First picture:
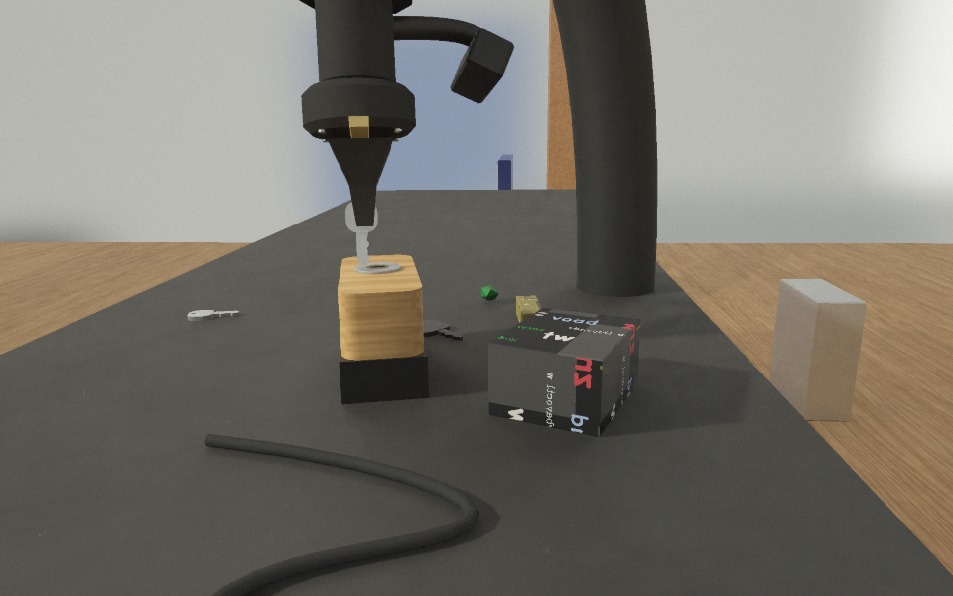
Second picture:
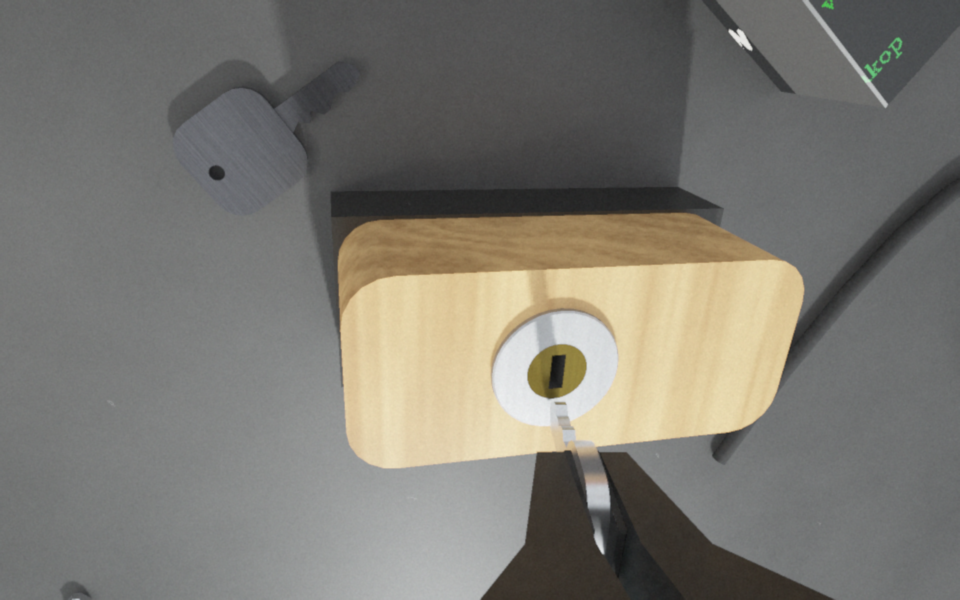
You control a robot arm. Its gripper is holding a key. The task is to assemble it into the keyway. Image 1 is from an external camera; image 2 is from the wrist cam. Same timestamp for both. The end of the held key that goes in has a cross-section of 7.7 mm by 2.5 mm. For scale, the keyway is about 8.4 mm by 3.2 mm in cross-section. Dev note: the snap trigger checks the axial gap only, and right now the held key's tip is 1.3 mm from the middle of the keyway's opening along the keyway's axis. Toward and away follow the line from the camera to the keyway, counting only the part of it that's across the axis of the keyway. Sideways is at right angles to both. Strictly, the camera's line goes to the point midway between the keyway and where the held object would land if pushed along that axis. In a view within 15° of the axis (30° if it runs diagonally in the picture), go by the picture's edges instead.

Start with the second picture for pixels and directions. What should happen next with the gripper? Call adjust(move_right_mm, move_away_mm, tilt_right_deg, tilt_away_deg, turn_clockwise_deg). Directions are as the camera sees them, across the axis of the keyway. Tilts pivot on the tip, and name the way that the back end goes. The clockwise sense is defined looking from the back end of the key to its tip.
adjust(4.3, -7.0, 8, 5, 0)
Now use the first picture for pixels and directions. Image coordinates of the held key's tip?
[364, 265]
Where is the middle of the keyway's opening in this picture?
[377, 266]
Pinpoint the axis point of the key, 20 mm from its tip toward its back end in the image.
[362, 232]
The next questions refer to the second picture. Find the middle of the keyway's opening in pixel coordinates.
[557, 371]
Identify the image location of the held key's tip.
[555, 407]
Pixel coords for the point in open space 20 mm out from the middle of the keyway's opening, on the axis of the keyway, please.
[592, 426]
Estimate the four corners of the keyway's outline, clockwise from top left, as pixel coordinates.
[551, 355], [566, 354], [562, 387], [548, 389]
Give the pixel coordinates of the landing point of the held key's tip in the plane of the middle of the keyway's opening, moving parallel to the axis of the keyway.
[553, 403]
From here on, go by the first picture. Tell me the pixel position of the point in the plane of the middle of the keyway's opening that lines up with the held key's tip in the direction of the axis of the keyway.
[364, 267]
